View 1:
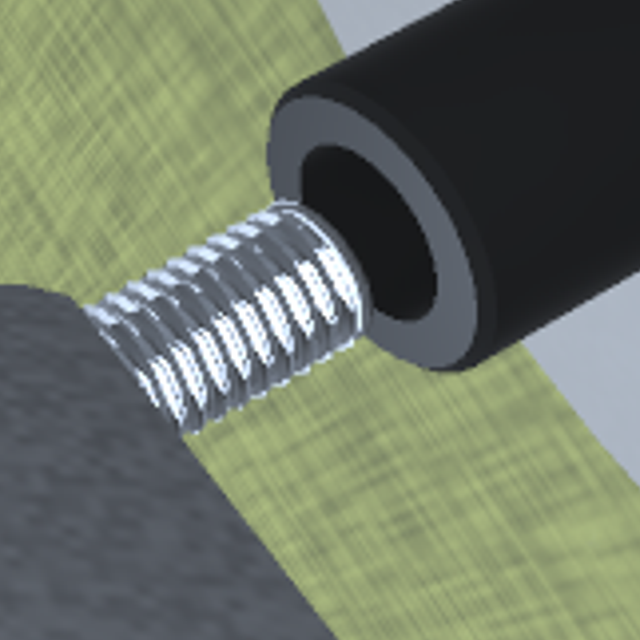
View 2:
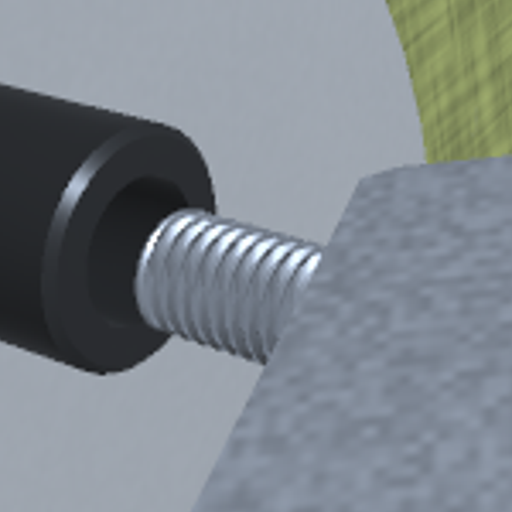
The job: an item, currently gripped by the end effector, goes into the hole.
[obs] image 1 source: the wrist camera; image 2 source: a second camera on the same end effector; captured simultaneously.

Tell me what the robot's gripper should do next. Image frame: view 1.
It's lined up and straight, so guide it straight in.
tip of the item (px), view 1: [321, 268]
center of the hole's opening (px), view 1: [366, 232]
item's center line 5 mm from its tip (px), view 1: [190, 342]
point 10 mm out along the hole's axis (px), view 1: [101, 378]
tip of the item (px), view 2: [174, 268]
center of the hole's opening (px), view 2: [140, 251]
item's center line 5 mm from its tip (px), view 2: [275, 299]
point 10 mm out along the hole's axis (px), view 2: [344, 312]
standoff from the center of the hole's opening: 2.0 mm
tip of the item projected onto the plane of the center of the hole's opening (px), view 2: [136, 257]
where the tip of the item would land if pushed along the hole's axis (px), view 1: [373, 240]
